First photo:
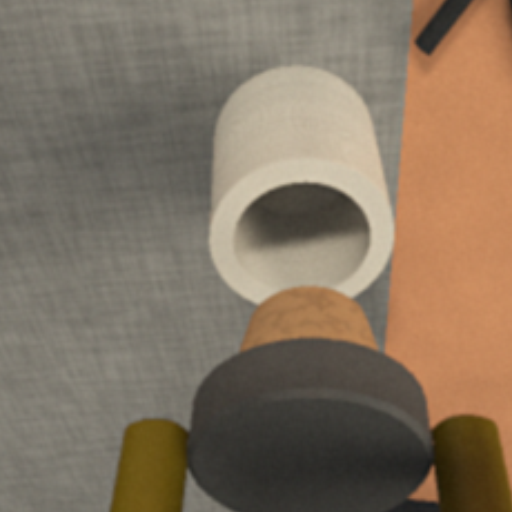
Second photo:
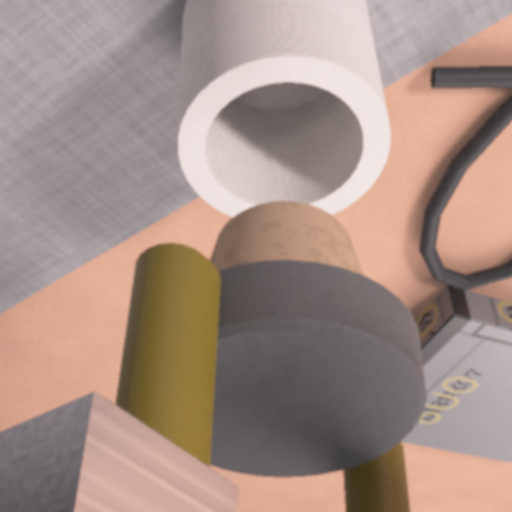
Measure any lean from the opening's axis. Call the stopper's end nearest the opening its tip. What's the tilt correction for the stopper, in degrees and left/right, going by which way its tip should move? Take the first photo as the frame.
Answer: 3.0° left
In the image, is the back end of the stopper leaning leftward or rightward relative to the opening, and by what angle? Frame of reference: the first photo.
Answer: Leftward, 3.0°
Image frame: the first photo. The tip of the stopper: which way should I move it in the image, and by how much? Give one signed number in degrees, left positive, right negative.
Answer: 3.0°
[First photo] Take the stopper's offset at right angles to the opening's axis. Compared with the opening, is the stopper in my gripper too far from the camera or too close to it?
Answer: It's too far from the camera.
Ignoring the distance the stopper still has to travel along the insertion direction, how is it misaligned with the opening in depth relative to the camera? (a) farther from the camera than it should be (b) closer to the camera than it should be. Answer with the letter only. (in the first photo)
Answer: a
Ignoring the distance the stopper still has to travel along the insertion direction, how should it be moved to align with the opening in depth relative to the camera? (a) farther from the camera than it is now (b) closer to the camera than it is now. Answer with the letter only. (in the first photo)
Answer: b
